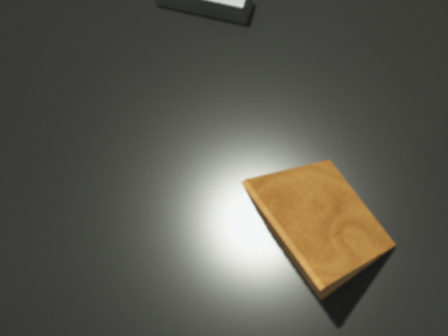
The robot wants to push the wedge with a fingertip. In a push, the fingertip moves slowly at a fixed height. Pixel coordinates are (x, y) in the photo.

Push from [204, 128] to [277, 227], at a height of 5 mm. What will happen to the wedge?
It slides, and turns counterclockwise by about 15° (seen from above).
